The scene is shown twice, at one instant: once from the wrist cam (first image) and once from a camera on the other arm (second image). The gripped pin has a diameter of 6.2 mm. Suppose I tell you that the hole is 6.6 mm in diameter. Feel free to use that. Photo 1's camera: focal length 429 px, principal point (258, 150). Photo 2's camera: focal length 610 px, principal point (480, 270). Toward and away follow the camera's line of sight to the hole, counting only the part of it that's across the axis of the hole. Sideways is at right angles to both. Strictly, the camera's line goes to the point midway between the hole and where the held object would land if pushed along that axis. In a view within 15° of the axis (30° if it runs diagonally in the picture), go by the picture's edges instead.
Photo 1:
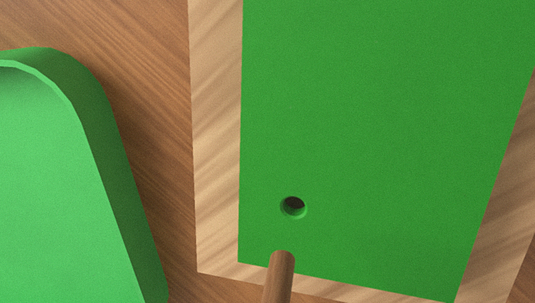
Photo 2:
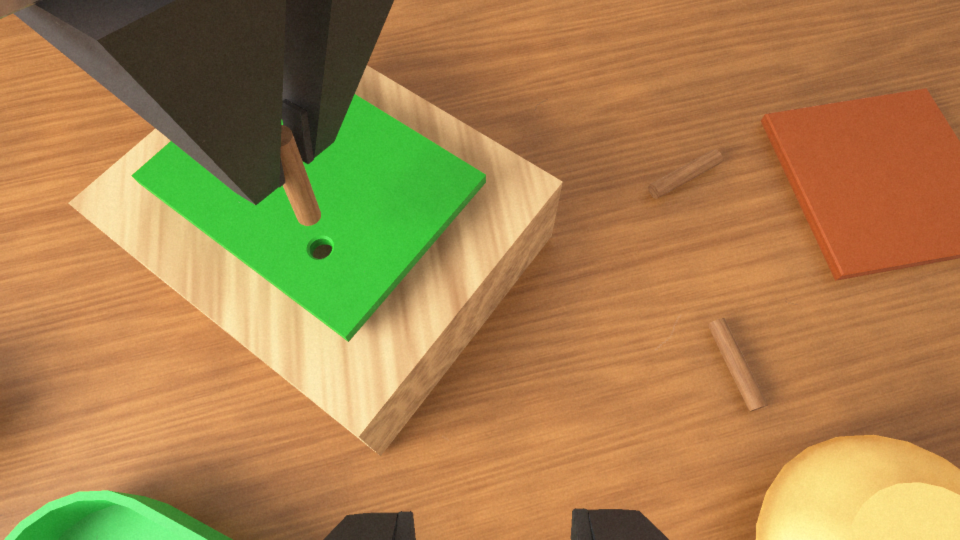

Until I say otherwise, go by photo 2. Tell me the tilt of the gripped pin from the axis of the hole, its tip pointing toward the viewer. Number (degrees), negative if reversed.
1
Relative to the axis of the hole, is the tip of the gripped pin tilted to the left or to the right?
left
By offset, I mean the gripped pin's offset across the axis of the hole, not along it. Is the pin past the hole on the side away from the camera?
No
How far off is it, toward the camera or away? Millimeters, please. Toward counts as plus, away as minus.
+1.7 mm
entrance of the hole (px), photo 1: (293, 207)
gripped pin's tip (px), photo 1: (282, 259)
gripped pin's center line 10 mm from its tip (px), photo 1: (277, 289)
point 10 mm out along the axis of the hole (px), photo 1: (287, 228)
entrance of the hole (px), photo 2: (320, 247)
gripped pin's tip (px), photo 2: (309, 215)
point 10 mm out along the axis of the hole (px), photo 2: (311, 231)
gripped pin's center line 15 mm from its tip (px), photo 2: (295, 181)
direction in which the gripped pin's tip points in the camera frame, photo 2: [-0.03, 0.46, 0.89]
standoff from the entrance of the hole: 19.7 mm
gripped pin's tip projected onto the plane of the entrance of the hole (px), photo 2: (327, 249)
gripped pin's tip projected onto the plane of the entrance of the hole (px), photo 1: (295, 214)
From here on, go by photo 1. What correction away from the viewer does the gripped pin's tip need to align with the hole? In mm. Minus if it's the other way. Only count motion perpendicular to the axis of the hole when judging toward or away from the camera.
-2.0
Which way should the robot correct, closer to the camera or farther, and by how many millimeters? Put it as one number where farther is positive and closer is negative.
-2.0 mm
